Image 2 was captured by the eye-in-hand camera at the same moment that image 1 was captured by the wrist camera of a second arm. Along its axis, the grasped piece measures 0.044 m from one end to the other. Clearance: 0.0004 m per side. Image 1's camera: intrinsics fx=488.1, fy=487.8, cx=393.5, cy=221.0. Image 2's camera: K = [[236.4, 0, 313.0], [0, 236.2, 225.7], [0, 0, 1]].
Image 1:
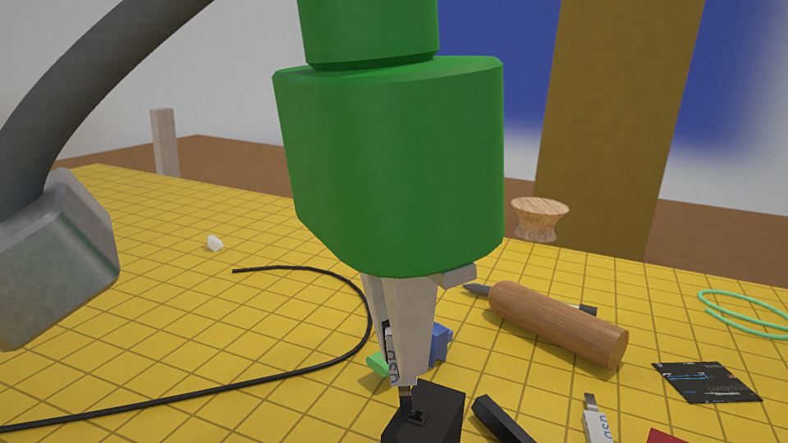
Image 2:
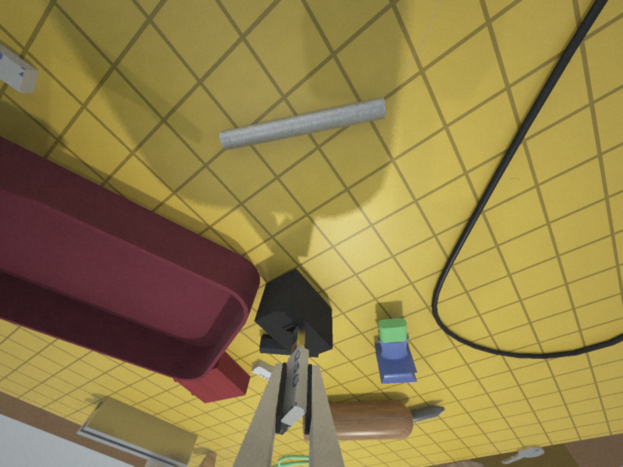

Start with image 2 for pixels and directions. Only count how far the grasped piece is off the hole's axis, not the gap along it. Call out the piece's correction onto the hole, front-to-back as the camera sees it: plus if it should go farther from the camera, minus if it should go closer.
+3.4 mm

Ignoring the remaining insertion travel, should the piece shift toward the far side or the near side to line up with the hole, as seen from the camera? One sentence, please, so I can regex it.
It should shift toward the far side.

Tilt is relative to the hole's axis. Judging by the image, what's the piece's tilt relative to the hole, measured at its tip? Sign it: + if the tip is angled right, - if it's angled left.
-2°

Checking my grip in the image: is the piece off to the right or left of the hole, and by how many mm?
Right, 3.9 mm

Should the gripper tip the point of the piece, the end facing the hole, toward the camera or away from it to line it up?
Toward the camera

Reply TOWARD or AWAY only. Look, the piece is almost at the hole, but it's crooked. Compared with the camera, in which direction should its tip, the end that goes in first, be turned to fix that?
TOWARD

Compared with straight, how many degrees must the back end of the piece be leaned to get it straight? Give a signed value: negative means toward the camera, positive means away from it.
+8°

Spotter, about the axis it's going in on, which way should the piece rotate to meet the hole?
Clockwise

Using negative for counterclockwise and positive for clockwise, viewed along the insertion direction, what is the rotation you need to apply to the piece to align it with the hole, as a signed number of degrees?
+23°

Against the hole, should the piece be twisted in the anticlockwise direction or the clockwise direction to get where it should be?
clockwise
